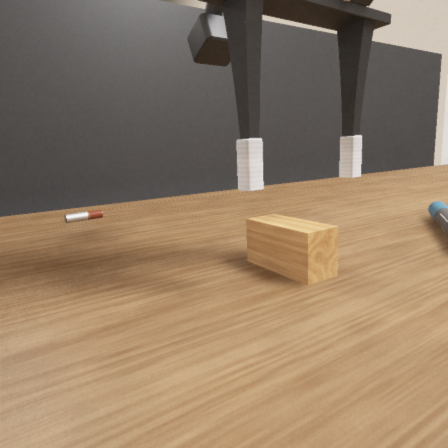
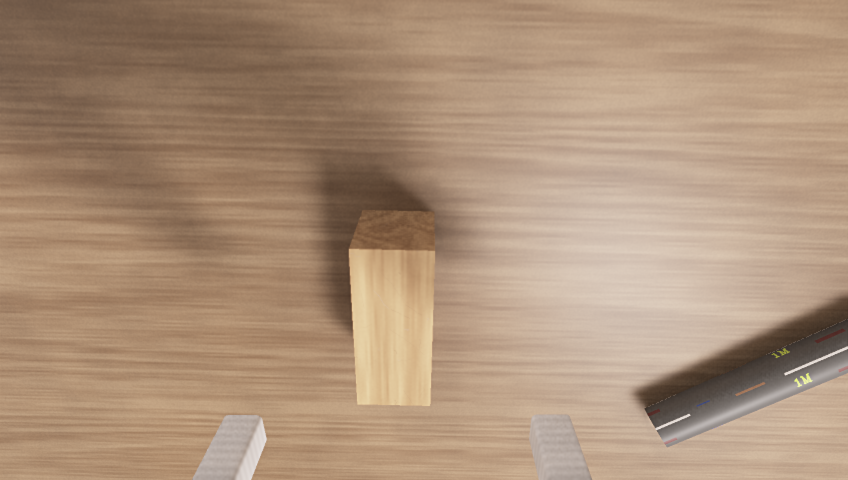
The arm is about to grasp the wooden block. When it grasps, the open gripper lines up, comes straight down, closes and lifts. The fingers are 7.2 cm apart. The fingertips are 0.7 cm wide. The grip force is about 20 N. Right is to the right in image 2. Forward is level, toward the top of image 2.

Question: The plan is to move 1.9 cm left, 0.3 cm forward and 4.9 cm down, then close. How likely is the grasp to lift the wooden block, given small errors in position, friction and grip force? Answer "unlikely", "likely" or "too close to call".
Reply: likely
